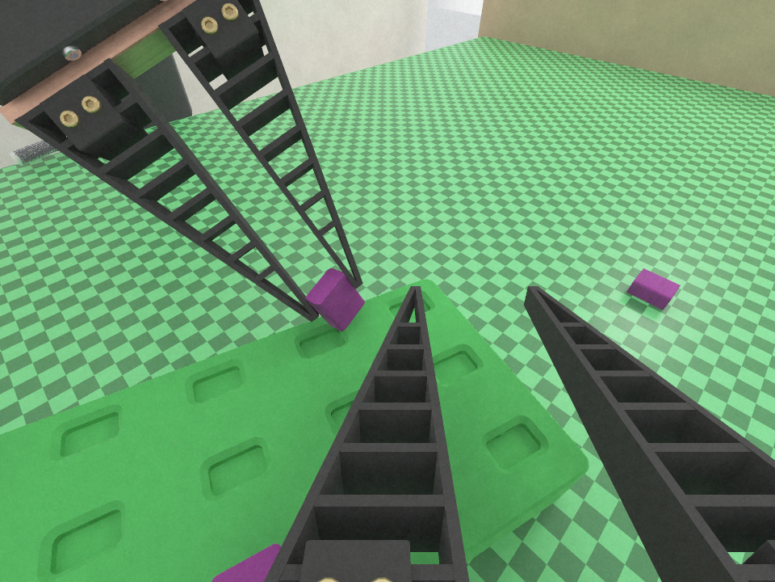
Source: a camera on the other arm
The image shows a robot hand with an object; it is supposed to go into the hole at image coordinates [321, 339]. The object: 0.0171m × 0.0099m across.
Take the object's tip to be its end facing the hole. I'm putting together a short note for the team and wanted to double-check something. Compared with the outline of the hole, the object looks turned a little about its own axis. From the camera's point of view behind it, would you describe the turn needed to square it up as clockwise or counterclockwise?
Clockwise
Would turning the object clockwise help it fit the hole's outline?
Yes.
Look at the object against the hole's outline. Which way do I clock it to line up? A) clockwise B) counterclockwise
A
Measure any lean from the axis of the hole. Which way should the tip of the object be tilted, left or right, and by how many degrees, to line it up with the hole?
Left, 24 degrees
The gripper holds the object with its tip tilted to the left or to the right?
The tip is tilted to the right.
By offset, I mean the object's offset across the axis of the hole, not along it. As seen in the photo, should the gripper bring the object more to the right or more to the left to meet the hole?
It should bring it more to the left.
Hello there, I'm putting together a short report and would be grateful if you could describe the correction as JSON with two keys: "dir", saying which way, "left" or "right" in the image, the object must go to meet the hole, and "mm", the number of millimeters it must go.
{"dir": "left", "mm": 12}
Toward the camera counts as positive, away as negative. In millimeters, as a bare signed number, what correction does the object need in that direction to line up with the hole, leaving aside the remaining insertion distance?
9
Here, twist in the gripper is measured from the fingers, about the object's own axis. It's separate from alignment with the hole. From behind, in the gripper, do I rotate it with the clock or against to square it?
with
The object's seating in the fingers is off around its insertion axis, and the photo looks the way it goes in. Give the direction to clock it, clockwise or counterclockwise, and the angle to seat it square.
clockwise, 23°
